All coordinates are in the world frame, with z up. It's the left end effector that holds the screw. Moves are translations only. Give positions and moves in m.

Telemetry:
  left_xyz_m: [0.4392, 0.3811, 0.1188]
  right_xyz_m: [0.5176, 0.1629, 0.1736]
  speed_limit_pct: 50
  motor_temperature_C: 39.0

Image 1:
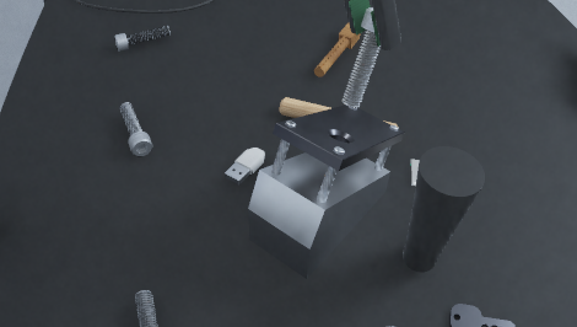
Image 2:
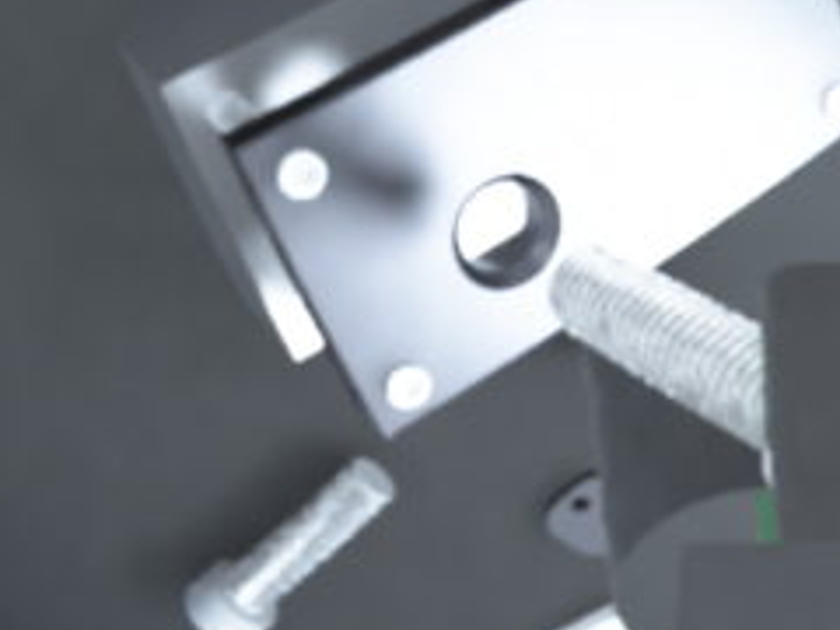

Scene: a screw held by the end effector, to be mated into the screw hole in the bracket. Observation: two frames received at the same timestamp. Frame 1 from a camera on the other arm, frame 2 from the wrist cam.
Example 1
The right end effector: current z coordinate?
0.1736 m

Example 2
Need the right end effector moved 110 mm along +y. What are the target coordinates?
[0.5176, 0.2729, 0.1736]
